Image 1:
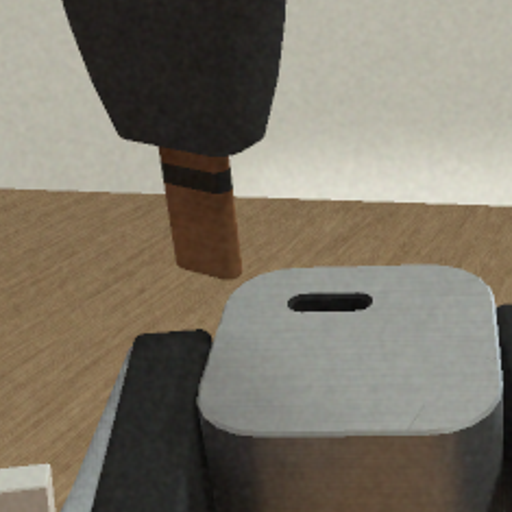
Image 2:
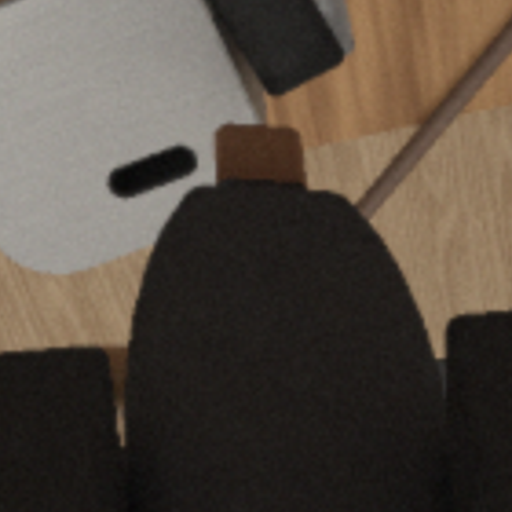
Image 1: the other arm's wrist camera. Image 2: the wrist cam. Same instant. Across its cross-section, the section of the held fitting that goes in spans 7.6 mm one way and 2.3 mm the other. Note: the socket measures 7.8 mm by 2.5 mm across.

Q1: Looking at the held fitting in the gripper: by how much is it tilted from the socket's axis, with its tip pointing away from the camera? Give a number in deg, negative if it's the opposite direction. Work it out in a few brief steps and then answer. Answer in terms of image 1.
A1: Tip at x=209, y=269
20 mm back along its center line: x=182, y=71
If it were straight, that would be at x=178, y=73
The difference has a component of 2.4 px farther from the camera
At about 3.82 px/mm, that's 2.4 / 3.82 = 0.6 mm
Its back end leans asin(0.6 / 20) = 2° that way, so its tip points closer to the camera
Final answer: -2

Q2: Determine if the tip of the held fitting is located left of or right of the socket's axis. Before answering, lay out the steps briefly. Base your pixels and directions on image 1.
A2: Tip at x=209, y=269, socket at x=329, y=302
Gap along the axis ≈ 5.7 mm
Pushed straight in, it lands at x=217, y=318
Its miss has a component of 113.9 px left
Scale that way ≈ 10.02 px/mm
Offset = 113.9 / 10.02 = 11.4 mm
Final answer: Left

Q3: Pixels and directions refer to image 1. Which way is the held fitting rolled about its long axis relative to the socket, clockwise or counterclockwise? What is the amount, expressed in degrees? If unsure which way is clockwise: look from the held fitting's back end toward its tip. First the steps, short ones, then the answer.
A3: Across its tip, its midline runs from x=179, y=261 to x=240, y=277
Matched to the socket, that would run from x=171, y=269 to x=247, y=268
So it's rolled about 27° clockwise
Final answer: 27° clockwise

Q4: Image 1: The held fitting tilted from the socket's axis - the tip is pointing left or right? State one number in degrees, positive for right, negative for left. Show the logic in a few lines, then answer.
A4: Tip at x=209, y=269
20 mm back along its center line: x=182, y=71
If it were straight, that would be at x=178, y=73
The difference has a component of 3.3 px right
At about 11.46 px/mm, that's 3.3 / 11.46 = 0.3 mm
Its back end leans asin(0.3 / 20) = 1° that way, so its tip points left
Final answer: -1

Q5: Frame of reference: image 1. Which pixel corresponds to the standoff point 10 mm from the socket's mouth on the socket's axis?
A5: x=321, y=214

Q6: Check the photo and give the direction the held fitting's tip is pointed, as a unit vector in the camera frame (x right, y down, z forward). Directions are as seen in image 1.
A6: [0.06, 0.89, 0.45]

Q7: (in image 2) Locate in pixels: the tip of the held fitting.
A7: x=257, y=136

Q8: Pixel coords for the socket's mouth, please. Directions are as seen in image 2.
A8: x=152, y=171

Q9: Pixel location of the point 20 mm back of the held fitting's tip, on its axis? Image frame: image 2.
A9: x=269, y=267

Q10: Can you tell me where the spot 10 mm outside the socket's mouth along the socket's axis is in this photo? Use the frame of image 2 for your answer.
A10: x=150, y=229

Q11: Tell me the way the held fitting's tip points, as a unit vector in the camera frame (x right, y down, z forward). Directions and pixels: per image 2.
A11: [-0.07, -0.50, 0.86]

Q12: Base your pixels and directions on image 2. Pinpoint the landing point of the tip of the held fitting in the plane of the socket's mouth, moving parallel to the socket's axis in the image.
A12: x=255, y=105

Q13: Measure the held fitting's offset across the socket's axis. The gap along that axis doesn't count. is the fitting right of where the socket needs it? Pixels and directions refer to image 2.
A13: yes

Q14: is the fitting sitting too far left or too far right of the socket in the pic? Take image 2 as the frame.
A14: too far right
